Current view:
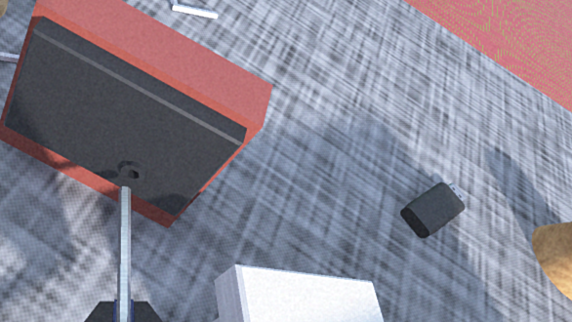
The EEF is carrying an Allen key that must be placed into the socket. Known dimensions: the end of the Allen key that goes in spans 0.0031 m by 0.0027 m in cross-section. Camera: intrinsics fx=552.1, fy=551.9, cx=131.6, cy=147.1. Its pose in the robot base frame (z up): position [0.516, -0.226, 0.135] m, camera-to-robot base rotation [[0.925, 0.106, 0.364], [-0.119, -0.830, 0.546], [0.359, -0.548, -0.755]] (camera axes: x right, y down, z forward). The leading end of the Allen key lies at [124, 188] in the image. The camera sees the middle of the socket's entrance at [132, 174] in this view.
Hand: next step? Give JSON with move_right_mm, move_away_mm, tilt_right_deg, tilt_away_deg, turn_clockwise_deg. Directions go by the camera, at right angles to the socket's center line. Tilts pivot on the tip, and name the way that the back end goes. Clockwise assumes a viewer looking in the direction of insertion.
{"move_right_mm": 0.4, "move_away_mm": -2.3, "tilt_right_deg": -20, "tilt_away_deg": -2, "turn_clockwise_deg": 20}
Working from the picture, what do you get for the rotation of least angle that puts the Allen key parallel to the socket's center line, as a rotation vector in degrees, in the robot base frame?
[0, 0, -20]
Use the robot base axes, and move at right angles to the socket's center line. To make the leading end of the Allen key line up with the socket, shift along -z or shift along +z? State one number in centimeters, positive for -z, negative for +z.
-0.23
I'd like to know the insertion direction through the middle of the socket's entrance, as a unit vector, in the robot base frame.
[0.46, 0.89, 0.00]
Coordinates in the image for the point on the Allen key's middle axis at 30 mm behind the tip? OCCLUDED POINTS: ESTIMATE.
[123, 303]
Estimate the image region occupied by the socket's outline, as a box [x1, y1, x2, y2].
[126, 169, 139, 179]
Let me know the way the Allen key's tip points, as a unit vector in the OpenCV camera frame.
[0.00, -0.81, 0.59]
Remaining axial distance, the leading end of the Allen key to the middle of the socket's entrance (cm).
0.35 cm
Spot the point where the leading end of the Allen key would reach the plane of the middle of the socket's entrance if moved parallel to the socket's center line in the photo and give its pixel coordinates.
[129, 178]
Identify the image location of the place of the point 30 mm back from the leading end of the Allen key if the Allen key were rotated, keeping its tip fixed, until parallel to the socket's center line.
[80, 289]
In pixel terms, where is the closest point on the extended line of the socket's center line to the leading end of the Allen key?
[128, 184]
